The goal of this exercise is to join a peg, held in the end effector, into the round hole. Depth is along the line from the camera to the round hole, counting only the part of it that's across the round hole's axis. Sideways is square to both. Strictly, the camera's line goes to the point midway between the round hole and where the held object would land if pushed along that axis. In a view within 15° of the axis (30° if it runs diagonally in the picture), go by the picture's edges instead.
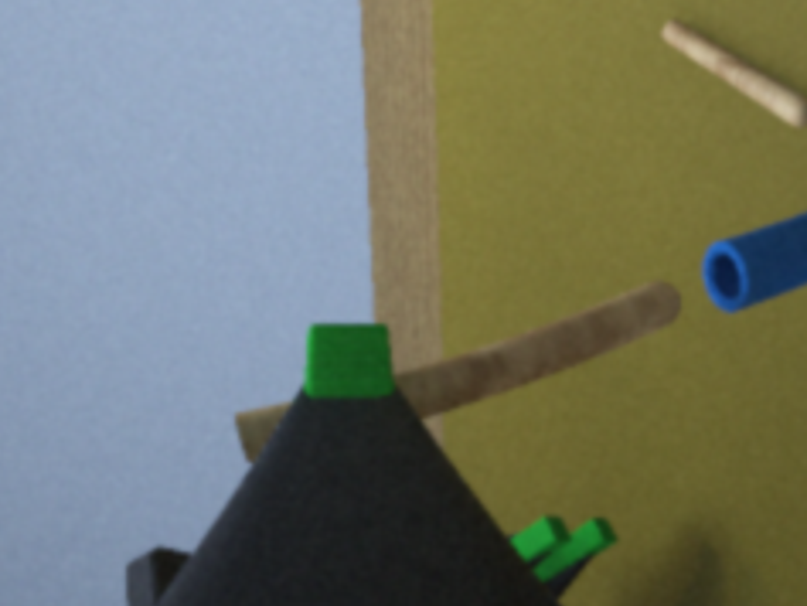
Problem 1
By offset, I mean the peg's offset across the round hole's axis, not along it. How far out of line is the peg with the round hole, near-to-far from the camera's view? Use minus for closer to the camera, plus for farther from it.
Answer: +2 mm
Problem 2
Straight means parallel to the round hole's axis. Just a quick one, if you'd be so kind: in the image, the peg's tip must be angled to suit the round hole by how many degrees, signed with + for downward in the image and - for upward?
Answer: +8°
